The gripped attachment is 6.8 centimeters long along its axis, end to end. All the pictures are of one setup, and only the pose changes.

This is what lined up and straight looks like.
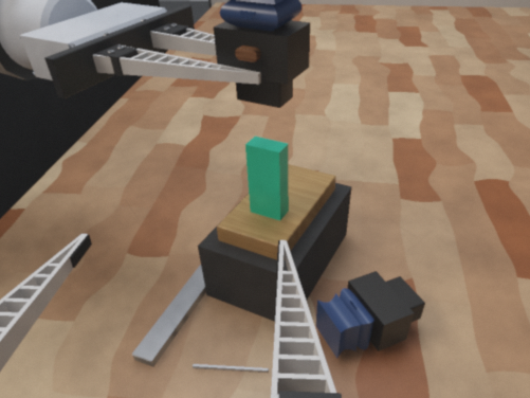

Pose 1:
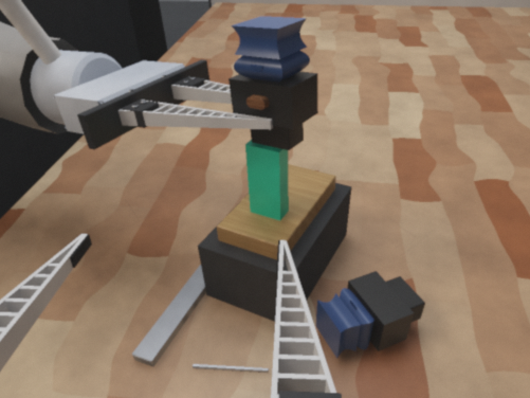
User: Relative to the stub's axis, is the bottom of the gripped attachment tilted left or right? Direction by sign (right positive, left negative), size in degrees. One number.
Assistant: 3
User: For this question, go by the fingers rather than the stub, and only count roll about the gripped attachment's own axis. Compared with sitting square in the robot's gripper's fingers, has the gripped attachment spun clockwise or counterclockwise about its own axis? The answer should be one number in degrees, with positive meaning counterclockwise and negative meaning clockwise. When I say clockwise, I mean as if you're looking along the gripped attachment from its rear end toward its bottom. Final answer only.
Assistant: -7
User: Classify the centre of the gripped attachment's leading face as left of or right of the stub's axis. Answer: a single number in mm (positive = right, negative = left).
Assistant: 7
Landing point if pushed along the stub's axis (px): [277, 143]
